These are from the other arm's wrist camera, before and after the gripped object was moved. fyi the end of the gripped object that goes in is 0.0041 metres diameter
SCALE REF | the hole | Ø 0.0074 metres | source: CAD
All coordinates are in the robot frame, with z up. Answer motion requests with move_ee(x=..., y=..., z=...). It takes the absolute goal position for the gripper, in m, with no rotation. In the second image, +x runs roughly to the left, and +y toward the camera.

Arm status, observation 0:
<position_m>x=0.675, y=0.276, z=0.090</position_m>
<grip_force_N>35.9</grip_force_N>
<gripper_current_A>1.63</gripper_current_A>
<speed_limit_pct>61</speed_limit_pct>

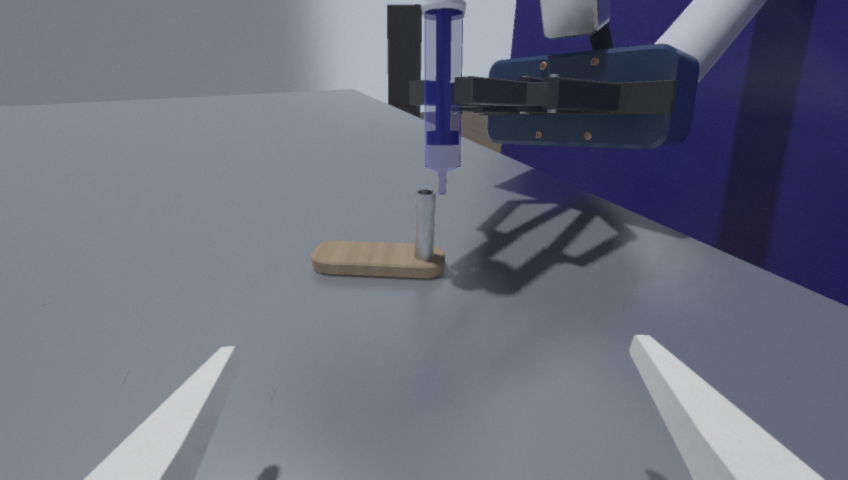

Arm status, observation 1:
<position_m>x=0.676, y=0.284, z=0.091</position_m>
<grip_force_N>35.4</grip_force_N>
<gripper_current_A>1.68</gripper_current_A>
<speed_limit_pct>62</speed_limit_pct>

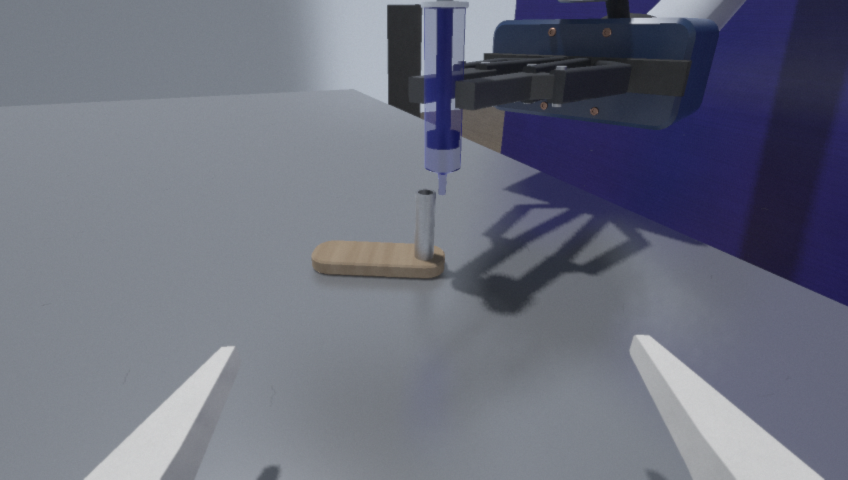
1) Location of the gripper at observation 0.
x=0.675, y=0.276, z=0.090

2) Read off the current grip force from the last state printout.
35.4 N

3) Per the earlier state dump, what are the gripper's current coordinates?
x=0.676, y=0.284, z=0.091
